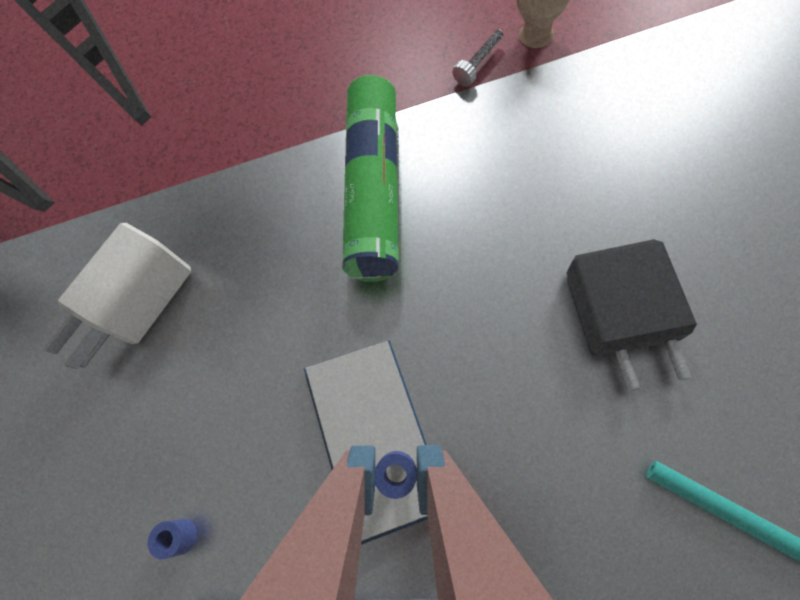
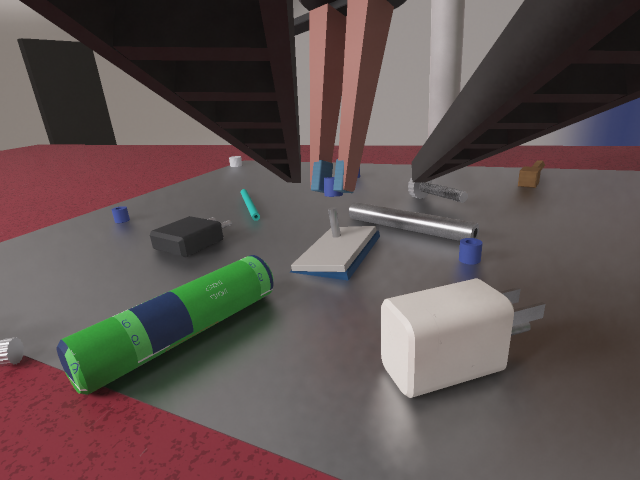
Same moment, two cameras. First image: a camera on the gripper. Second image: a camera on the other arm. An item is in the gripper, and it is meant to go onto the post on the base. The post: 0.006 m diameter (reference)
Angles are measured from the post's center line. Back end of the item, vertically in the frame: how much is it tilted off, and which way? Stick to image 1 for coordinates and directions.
10°, down
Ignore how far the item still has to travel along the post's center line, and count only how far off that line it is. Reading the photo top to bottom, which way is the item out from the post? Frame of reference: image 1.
Toward the bottom
